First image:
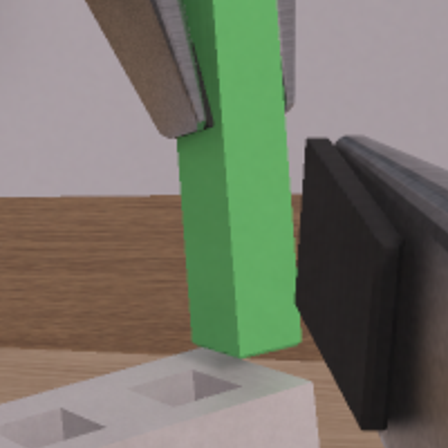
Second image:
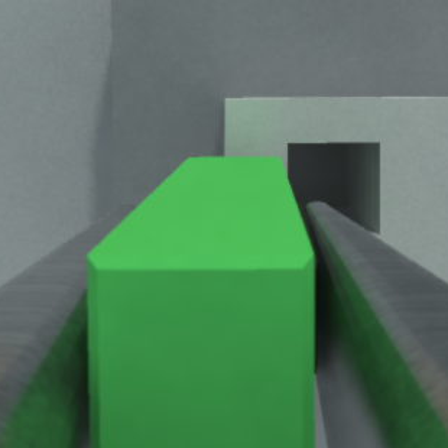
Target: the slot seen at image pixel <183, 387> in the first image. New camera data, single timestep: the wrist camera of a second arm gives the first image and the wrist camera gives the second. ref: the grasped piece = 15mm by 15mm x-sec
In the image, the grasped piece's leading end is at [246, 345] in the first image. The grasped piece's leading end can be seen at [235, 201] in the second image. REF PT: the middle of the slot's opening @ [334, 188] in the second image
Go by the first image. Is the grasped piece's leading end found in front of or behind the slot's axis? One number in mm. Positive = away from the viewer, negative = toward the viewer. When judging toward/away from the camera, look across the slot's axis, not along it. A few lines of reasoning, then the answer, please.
Tip at [246, 345], slot at [183, 387]
Gap along the axis ≈ 3.9 mm
Pushed straight in, it lands at [248, 365]
Its miss has a component of 17.9 px away from the viewer
Scale that way ≈ 1.6 px/mm
Offset = 17.9 / 1.6 = 11.2 mm
Answer: 11.2

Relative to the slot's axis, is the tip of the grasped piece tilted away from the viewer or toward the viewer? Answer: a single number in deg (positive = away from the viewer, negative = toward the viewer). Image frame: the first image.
-2

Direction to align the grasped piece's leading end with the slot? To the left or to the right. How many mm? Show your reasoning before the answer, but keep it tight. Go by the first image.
Tip at [246, 345], slot at [183, 387]
Gap along the axis ≈ 3.9 mm
Pushed straight in, it lands at [248, 365]
Its miss has a component of 67.4 px to the right
Scale that way ≈ 5.25 px/mm
Offset = 67.4 / 5.25 = 12.8 mm
Answer: left, 12.8 mm

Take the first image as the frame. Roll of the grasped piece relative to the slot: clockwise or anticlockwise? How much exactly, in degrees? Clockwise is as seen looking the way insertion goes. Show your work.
Across its tip, its midline runs from [219, 352] to [273, 339]
Matched to the slot, that would run from [219, 352] to [273, 339]
So it's rolled about 0°
Answer: 0°

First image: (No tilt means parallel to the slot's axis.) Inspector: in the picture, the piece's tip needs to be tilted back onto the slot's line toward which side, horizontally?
Right

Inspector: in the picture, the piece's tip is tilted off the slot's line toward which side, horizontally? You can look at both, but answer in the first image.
Left
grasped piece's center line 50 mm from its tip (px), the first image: [227, 91]
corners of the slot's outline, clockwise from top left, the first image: [125, 388], [191, 369], [242, 386], [174, 407]
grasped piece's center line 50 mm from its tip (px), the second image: [223, 257]
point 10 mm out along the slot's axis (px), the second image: [341, 195]
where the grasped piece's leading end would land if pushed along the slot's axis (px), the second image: [234, 198]

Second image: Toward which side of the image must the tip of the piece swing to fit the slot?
Left

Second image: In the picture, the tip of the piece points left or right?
right
